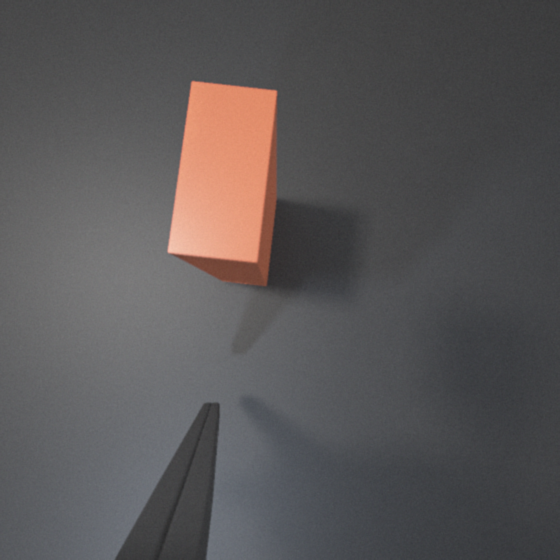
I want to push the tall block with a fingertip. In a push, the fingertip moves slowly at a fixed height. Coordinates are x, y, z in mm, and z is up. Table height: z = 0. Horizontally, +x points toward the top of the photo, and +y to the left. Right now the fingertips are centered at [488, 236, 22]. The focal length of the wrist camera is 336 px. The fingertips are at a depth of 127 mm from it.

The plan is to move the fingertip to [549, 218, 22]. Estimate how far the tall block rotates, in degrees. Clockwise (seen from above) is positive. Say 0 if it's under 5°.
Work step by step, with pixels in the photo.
The push goes from [212, 406] to [263, 248].
In the photo, it goes mostly up.
The center of mass is at [241, 216]. Projected to the push's height, it's at [245, 227].
The push's line passes right of the center of mass.
Pushing up, right of the center of mass, turns it counterclockwise.
Answer: -16

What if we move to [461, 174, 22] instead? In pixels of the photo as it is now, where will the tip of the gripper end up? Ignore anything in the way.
[378, 479]

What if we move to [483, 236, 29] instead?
[208, 428]

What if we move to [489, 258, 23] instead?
[152, 405]

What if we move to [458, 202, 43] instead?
[307, 526]
